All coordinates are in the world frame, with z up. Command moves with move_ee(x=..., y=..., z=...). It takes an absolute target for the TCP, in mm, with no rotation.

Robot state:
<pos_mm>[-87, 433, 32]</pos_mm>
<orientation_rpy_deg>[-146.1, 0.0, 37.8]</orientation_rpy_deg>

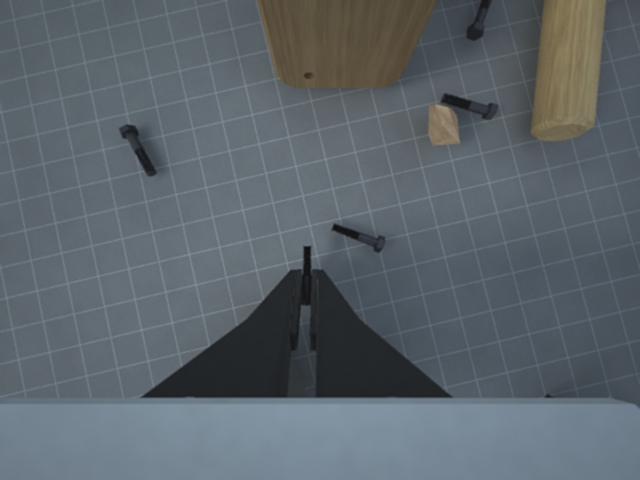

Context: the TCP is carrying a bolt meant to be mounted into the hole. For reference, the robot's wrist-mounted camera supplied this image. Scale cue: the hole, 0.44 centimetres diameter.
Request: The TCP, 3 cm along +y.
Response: move_ee(x=-87, y=463, z=32)
